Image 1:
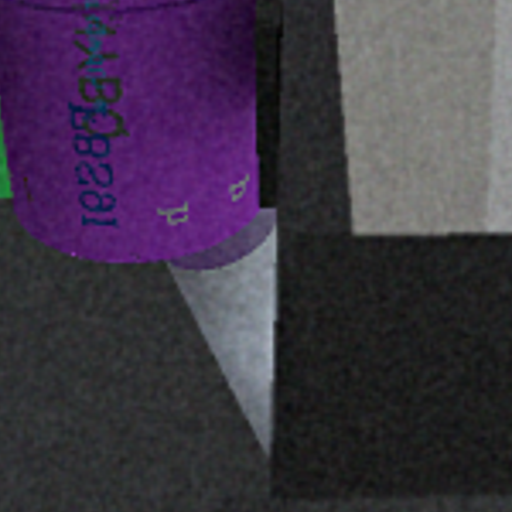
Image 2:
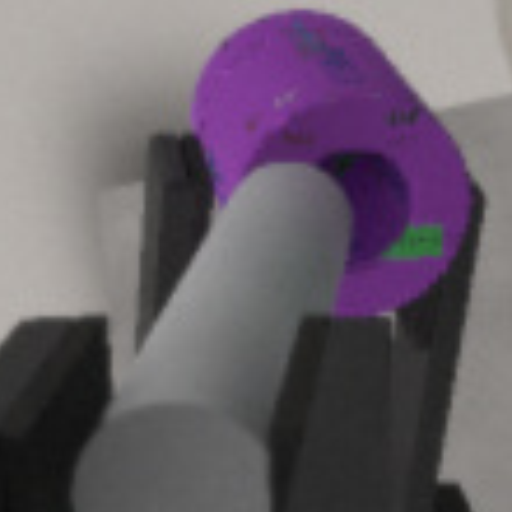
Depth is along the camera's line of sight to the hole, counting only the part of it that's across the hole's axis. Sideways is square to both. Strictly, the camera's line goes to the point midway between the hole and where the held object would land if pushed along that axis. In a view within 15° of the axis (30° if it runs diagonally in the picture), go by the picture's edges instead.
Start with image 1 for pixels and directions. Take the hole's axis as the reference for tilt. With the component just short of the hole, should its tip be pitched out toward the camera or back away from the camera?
Back away from the camera

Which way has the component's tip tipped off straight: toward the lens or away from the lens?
Toward the lens, by 5°.

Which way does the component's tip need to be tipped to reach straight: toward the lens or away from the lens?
Away from the lens, by 5°.

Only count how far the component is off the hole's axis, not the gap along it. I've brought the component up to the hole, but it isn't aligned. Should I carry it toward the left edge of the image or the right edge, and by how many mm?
The left edge, 8.8 mm

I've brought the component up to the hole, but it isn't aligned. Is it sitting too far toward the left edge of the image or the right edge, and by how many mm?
The right edge, 8.8 mm

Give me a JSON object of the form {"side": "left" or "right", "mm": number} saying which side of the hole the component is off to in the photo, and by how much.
{"side": "right", "mm": 8.8}

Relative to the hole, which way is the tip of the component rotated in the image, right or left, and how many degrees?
Left, 17 degrees

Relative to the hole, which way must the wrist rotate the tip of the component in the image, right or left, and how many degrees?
Right, 17 degrees
